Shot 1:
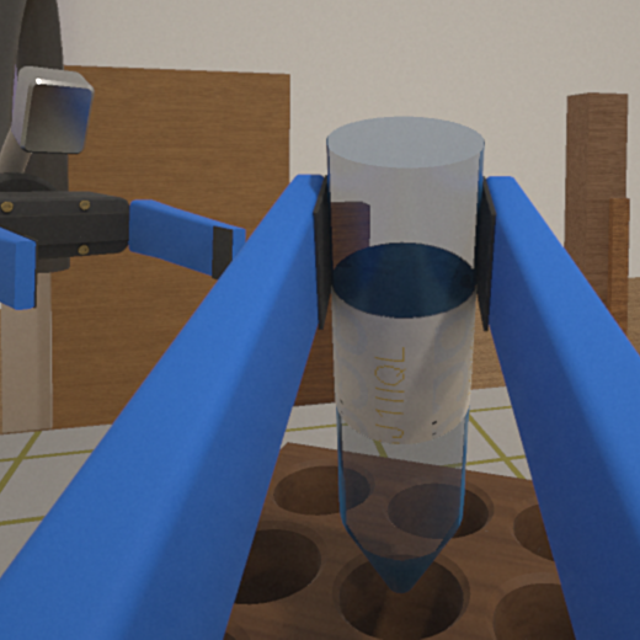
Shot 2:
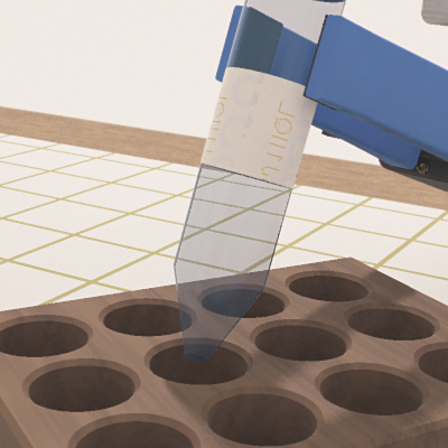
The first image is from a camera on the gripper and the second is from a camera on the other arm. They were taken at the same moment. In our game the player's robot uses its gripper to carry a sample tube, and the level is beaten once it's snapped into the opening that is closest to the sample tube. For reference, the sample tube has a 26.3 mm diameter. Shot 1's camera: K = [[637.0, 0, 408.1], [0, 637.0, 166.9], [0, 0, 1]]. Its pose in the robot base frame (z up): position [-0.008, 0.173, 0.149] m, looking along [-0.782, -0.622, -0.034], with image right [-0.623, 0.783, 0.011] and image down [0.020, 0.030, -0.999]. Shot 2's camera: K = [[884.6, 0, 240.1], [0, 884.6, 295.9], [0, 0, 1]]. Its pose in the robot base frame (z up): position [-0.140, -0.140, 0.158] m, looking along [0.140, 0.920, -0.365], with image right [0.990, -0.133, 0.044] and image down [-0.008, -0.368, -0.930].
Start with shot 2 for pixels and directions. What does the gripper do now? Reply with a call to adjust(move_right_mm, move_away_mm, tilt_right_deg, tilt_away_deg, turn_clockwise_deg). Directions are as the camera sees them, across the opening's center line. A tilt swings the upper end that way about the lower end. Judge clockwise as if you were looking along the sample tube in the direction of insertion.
adjust(0.7, 0.9, -14, -14, 0)
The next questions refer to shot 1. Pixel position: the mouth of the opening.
(401, 587)
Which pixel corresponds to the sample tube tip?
(400, 579)
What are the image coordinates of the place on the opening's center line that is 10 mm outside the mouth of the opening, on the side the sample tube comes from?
(401, 544)
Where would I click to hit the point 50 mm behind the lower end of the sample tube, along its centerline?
(402, 402)
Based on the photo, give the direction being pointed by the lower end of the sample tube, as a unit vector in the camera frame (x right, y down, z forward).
[-0.01, 0.93, 0.36]
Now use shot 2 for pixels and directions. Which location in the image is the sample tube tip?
(196, 357)
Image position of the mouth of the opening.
(198, 359)
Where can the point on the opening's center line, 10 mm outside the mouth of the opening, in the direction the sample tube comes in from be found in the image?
(199, 327)
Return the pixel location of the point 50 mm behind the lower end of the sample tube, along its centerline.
(244, 184)
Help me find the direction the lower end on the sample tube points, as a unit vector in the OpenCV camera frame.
[-0.27, 0.96, 0.12]
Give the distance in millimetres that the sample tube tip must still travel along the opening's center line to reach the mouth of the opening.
1 mm
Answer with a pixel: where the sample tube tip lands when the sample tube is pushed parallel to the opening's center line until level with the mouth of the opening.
(196, 361)
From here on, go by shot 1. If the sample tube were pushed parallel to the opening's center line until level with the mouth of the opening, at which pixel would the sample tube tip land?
(400, 584)
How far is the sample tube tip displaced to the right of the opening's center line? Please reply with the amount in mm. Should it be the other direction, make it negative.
0
